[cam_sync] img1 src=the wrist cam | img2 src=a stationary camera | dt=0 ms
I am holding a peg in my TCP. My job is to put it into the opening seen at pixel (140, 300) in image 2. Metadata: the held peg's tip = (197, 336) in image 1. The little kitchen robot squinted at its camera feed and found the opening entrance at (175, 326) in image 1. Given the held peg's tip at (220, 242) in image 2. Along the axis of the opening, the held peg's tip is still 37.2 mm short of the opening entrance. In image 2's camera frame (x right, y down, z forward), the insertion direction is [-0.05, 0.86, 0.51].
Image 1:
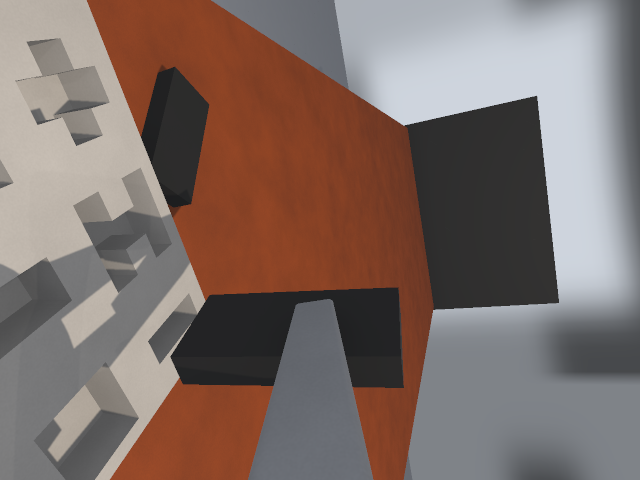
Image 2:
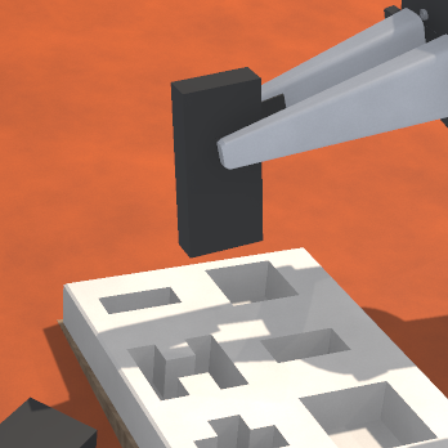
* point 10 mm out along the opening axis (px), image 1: (192, 327)
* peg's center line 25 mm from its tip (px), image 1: (258, 335)
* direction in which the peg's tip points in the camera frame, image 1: [-0.97, 0.07, 0.23]
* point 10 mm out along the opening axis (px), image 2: (141, 281)
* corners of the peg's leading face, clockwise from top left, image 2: (178, 244), (250, 227), (263, 240), (190, 258)
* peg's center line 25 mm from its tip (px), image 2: (219, 191)
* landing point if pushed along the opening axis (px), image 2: (214, 315)
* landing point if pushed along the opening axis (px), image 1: (120, 332)
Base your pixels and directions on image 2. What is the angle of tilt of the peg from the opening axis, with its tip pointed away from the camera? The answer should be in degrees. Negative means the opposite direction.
1
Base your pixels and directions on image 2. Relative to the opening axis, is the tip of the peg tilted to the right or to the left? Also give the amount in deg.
6° right
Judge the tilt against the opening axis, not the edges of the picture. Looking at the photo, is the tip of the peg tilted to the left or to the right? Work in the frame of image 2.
To the right.
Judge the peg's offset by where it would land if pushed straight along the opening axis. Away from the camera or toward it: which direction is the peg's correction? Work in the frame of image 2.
Away from the camera.
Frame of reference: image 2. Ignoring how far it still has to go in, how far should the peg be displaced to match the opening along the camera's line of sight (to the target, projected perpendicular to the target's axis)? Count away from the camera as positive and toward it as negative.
+8.5 mm
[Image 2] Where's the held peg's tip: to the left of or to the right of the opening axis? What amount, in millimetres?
34.0 mm right
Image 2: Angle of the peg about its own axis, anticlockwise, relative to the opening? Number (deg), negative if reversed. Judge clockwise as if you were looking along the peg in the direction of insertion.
0
